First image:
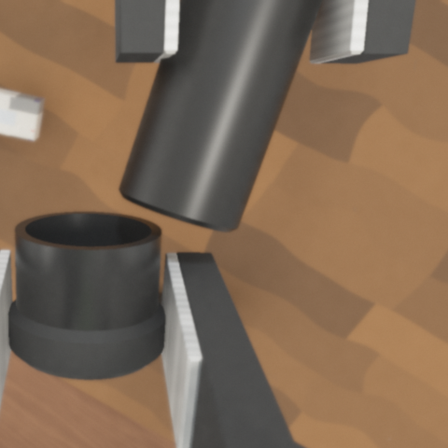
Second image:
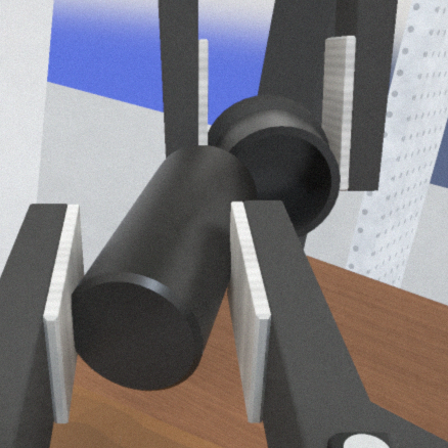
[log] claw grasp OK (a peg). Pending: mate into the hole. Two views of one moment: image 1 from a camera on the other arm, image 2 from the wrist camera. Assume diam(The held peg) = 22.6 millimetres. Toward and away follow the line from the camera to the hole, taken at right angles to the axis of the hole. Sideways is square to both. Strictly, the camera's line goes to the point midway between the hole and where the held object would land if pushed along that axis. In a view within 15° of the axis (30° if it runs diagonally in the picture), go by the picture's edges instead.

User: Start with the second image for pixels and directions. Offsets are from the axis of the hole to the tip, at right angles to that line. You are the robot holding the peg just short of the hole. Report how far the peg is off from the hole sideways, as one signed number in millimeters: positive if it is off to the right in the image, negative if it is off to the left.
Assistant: -15.0 mm

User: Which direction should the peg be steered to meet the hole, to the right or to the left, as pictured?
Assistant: It should be steered to the right.

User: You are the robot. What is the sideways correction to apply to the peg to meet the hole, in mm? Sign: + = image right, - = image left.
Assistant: +15.0 mm

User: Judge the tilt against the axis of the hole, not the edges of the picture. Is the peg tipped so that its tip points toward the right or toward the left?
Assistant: Its tip points toward the right.

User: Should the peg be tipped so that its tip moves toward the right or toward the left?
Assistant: Its tip should move toward the left.
